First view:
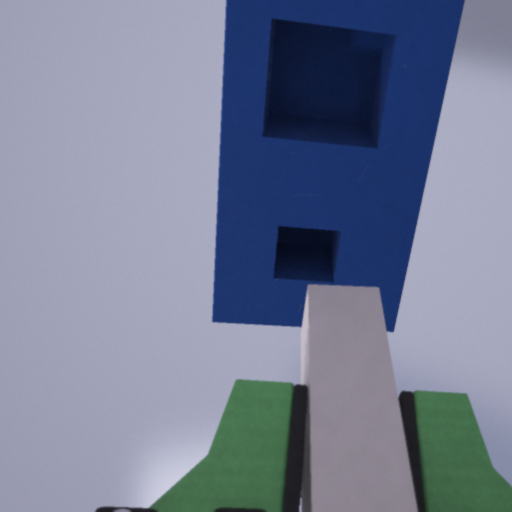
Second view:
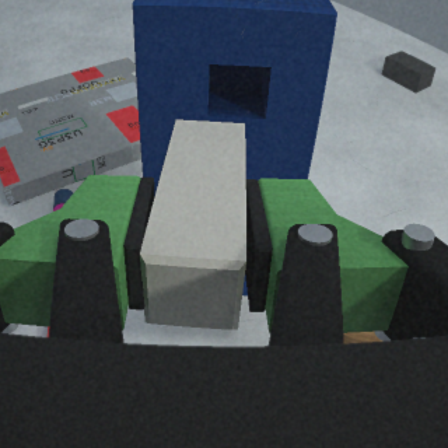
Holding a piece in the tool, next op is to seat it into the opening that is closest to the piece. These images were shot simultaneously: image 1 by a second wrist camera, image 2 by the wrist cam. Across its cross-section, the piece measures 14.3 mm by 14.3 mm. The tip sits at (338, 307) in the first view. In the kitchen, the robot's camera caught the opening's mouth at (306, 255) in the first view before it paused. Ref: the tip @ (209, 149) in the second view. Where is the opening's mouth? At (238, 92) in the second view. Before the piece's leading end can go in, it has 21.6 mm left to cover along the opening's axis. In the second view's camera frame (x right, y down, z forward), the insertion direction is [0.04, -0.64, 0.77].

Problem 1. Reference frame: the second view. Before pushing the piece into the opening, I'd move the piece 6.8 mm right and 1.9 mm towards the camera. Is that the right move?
Not yet. Swing the piece's tail end 7° away from the camera, pivoting on its tip. Then make that move, and push it straight in.
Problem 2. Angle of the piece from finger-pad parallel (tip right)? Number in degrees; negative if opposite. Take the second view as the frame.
4
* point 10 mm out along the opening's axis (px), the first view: (306, 280)
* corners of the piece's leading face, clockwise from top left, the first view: (312, 284), (373, 287), (363, 329), (305, 327)
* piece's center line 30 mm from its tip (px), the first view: (350, 450)
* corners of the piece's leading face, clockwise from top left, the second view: (181, 121), (240, 125), (236, 175), (180, 172)
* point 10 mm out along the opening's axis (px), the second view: (239, 113)
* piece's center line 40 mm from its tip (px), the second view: (193, 280)
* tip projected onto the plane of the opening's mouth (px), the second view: (211, 99)
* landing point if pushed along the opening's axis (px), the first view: (335, 249)
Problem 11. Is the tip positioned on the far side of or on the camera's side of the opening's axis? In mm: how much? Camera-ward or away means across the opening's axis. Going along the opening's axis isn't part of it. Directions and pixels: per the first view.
camera's side, 1.4 mm
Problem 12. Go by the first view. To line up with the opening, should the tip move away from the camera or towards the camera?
away
